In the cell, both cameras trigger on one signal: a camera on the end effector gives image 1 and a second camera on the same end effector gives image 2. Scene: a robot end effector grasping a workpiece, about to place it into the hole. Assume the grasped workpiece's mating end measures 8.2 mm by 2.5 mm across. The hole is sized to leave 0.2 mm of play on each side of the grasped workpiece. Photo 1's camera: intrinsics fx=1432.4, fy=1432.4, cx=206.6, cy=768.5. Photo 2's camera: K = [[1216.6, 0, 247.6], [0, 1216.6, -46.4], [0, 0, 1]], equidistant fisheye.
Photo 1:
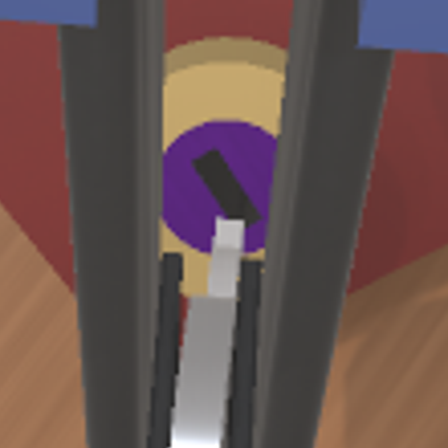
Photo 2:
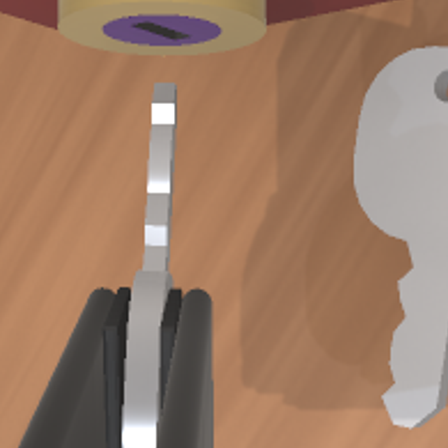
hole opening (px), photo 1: [227, 190]
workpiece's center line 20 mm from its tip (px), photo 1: [213, 362]
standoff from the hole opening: 6 mm
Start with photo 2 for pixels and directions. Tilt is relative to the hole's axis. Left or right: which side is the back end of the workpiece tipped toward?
Left
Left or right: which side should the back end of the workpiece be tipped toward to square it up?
Right
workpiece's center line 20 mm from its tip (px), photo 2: [156, 254]
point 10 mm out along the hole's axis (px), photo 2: [160, 113]
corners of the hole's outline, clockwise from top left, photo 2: [128, 24], [147, 20], [194, 36], [175, 40]
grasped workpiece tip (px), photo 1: [229, 235]
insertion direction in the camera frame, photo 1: [0.04, -0.79, 0.61]
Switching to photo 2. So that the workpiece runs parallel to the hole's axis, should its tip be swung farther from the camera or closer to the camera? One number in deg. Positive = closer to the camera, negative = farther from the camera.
1
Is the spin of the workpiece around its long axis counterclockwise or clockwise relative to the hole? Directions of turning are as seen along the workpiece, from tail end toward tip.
clockwise
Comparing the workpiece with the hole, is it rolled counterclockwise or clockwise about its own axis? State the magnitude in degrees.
36 deg clockwise
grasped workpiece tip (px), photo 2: [165, 85]
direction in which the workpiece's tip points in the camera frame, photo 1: [0.08, -0.77, 0.63]
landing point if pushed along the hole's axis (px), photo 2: [166, 32]
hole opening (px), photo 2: [161, 30]
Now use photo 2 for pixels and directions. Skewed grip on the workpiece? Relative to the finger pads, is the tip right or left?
right
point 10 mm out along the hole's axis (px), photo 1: [223, 250]
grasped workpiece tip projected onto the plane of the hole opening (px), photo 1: [232, 197]
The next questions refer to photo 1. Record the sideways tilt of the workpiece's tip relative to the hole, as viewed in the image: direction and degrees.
Right, 2°
